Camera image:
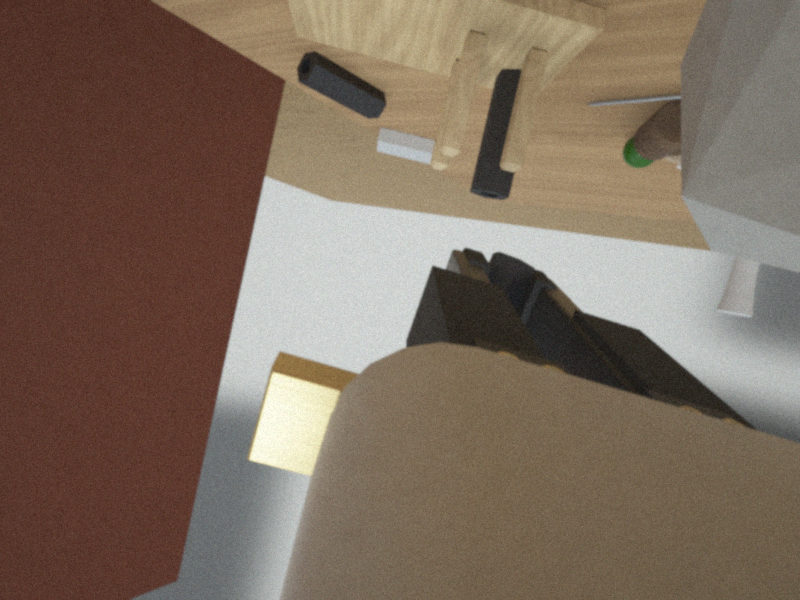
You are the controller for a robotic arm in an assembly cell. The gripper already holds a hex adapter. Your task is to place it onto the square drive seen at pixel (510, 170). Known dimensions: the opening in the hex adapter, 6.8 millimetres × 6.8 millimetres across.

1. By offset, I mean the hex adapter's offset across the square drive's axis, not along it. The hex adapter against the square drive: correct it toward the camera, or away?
toward the camera

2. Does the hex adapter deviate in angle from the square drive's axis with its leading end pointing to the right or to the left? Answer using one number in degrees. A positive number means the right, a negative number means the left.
11

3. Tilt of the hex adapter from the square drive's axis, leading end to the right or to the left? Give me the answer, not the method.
Right

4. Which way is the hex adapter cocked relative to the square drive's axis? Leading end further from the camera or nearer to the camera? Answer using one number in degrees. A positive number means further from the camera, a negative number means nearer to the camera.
3

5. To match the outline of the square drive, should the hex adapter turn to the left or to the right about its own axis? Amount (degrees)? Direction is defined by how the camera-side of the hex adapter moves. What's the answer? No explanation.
2° right

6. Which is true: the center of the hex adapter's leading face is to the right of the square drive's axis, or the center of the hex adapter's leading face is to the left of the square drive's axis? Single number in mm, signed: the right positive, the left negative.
8.0

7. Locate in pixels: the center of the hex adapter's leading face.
[513, 259]

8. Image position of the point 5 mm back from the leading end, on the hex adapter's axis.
[507, 273]

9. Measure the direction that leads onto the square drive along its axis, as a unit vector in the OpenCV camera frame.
[0.22, -0.97, -0.03]

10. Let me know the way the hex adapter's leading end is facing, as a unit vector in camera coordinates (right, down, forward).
[0.41, -0.91, -0.01]

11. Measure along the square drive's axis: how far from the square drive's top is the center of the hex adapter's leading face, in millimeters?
29.0 mm

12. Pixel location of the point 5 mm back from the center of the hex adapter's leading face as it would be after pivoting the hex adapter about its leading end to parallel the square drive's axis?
[510, 274]

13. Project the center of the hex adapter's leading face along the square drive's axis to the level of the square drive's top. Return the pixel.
[533, 176]

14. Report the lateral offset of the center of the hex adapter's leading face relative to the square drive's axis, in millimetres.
8.5

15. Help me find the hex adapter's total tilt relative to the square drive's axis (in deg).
12
